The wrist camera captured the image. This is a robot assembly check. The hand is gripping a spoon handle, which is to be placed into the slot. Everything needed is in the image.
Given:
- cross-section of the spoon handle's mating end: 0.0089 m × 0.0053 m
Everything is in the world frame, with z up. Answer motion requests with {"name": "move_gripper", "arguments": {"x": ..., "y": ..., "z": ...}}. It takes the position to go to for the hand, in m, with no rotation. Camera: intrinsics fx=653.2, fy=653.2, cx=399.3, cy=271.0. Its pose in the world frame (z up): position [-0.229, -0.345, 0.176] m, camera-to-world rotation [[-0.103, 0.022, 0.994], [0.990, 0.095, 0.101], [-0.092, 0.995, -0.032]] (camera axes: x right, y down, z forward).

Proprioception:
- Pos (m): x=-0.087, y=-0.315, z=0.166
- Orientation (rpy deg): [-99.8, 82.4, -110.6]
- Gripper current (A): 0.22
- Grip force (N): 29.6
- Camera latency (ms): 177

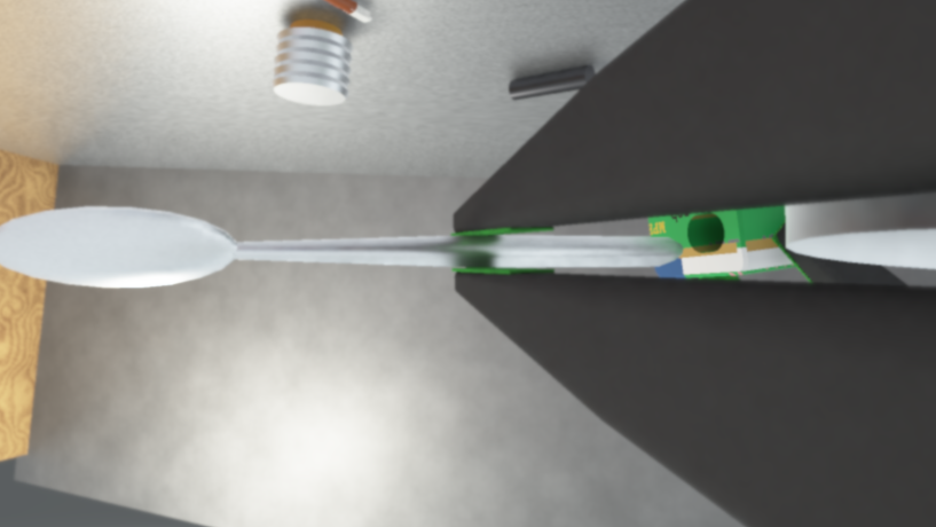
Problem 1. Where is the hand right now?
x=-0.087, y=-0.315, z=0.166
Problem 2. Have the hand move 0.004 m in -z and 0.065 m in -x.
{"name": "move_gripper", "arguments": {"x": -0.152, "y": -0.315, "z": 0.162}}
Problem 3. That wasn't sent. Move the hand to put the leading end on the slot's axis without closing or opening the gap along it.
{"name": "move_gripper", "arguments": {"x": -0.086, "y": -0.316, "z": 0.162}}
